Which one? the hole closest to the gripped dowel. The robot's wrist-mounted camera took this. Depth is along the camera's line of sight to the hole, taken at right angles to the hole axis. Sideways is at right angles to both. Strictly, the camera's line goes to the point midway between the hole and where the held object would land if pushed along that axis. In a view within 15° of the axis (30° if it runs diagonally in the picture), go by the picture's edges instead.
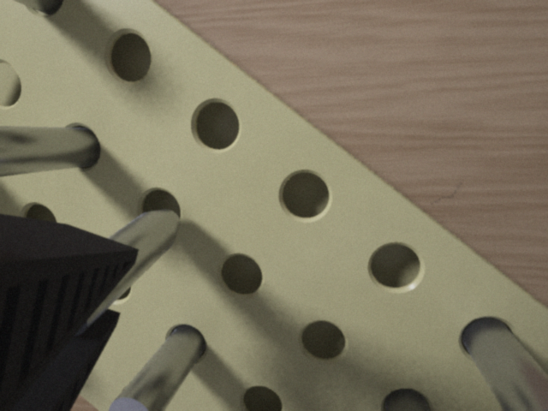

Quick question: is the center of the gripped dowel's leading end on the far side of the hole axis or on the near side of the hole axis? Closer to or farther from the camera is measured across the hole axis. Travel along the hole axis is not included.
Near side

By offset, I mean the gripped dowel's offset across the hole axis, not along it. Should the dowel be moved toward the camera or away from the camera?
away from the camera

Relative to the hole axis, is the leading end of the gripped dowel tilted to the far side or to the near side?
Near side

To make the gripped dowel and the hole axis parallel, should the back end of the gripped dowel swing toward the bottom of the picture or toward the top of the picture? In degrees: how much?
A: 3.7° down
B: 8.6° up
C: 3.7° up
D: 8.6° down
B

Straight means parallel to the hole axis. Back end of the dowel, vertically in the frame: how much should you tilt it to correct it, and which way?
8.6°, up

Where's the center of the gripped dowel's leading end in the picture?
[168, 220]

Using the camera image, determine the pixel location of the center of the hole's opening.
[159, 211]

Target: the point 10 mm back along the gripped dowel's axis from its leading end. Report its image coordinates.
[152, 234]

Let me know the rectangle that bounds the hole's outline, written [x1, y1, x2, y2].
[139, 190, 179, 232]

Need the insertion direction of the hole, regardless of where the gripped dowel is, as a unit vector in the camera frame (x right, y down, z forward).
[0.19, -0.20, 0.96]

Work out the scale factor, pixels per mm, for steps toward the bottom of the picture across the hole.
2.9

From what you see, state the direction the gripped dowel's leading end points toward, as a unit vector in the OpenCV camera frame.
[0.22, -0.37, 0.90]

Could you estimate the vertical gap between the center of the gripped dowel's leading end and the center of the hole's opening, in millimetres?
4.3 mm

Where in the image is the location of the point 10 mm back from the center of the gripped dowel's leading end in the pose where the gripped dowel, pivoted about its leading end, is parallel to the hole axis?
[152, 228]

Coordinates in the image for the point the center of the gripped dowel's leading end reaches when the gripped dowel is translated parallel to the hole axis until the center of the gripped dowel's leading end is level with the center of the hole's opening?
[174, 217]

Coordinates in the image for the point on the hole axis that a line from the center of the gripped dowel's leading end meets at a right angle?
[152, 214]

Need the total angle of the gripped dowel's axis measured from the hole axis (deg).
10.4°

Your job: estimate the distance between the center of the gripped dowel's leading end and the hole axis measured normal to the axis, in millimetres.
6.0 mm
